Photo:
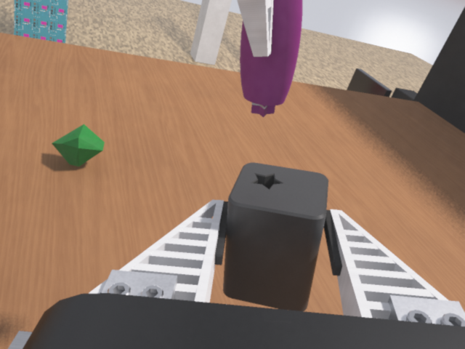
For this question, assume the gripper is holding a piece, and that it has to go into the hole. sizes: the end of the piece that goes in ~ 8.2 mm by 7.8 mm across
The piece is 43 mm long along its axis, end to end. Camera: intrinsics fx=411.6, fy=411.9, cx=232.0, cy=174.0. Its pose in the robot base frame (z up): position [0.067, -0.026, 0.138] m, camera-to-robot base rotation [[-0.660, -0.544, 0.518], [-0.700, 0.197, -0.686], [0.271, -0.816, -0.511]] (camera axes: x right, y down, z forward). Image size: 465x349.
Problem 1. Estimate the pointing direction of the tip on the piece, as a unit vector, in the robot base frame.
[-0.06, -0.24, -0.97]
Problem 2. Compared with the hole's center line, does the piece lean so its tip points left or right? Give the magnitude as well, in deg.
Left, 1°
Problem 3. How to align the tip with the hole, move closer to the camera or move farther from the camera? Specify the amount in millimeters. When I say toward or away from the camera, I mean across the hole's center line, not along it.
Closer, 15 mm
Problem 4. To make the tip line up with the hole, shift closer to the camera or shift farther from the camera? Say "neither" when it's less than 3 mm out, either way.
Closer
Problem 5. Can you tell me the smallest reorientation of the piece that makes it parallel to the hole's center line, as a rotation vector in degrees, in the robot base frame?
[7, 7, -2]
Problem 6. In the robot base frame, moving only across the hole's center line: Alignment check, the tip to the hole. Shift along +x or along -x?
-x
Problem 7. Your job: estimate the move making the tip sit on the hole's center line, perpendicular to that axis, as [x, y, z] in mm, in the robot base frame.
[-12.3, 8.8, 1.2]
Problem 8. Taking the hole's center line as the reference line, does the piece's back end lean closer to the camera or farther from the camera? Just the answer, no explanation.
Closer
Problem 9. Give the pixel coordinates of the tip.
(262, 111)
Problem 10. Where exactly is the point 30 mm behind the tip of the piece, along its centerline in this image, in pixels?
(271, 25)
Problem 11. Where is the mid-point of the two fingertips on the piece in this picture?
(269, 47)
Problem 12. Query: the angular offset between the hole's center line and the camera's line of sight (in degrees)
60°
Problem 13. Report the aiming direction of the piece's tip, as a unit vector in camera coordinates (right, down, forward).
[-0.05, 0.78, 0.63]
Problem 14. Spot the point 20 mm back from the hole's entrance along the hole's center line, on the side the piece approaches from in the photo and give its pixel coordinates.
(272, 126)
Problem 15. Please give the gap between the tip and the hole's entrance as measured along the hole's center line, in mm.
19 mm
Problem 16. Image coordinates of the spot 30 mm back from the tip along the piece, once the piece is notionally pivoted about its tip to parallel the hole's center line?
(270, 21)
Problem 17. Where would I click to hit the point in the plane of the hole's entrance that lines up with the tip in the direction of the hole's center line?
(257, 159)
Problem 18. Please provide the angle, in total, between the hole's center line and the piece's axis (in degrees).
10°
